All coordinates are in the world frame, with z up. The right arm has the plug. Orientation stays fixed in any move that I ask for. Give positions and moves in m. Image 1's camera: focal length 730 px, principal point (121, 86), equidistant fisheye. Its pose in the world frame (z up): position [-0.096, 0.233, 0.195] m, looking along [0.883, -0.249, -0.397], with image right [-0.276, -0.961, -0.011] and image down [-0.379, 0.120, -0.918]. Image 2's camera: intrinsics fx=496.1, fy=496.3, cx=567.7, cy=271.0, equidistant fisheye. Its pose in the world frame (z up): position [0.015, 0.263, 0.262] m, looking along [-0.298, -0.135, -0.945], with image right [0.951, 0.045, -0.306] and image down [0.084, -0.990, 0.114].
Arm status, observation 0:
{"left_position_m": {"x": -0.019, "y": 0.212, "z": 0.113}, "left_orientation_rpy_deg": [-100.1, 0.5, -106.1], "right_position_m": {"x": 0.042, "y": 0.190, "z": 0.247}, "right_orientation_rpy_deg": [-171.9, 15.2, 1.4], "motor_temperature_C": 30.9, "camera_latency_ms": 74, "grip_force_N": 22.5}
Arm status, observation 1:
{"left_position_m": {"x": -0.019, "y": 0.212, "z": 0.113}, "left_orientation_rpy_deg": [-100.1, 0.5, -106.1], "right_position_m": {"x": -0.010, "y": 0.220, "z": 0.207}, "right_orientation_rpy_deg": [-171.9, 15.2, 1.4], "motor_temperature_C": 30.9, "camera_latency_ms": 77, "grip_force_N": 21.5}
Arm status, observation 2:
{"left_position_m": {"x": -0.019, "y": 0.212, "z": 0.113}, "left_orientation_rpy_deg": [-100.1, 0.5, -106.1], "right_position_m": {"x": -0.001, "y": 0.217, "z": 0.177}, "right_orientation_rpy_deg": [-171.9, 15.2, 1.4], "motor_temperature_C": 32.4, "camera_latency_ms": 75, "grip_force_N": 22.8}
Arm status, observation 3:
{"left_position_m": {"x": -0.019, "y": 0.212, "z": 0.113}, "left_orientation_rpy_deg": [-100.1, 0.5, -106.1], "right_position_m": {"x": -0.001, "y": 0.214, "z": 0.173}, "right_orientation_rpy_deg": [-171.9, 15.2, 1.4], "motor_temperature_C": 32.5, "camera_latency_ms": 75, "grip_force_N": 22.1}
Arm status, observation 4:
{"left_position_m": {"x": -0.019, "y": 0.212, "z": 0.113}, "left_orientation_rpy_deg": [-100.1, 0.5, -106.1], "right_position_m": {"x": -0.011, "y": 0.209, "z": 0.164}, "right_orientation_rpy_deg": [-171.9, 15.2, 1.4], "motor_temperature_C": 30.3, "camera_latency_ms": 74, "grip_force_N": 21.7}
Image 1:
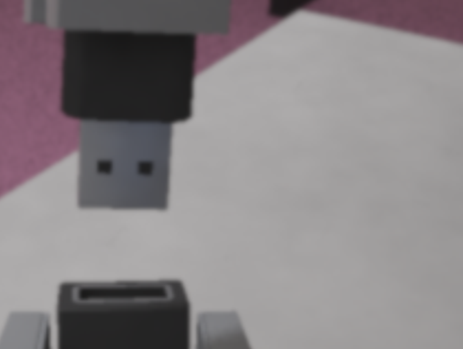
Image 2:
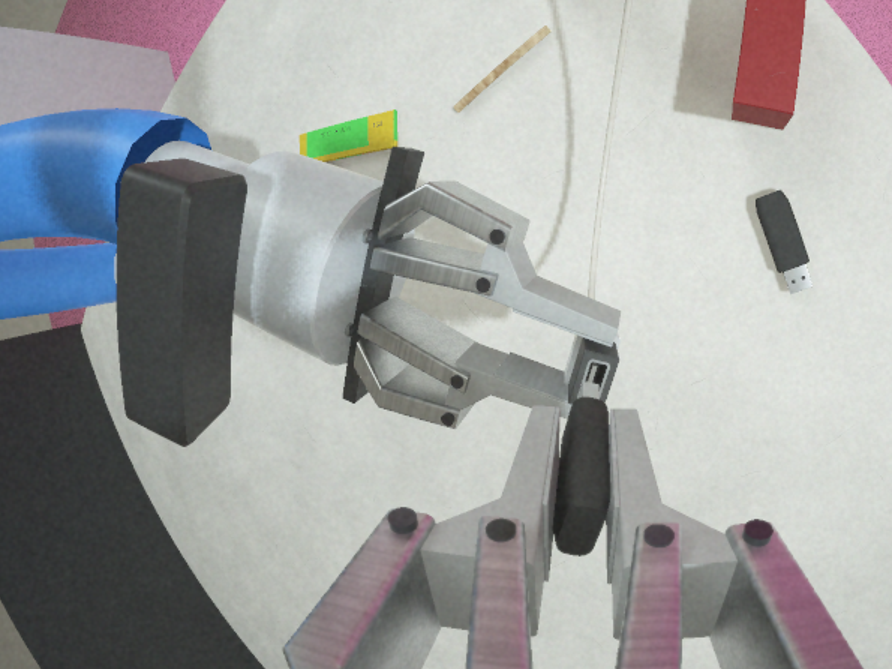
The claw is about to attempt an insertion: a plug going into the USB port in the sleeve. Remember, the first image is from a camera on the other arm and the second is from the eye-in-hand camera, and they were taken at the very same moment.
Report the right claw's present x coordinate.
-0.011 m
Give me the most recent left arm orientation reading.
[-100.1, 0.5, -106.1]
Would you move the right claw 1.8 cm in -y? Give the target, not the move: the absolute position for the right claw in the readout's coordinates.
{"x": -0.011, "y": 0.191, "z": 0.164}
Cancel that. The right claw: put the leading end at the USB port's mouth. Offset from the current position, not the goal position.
{"x": -0.001, "y": 0.000, "z": -0.014}
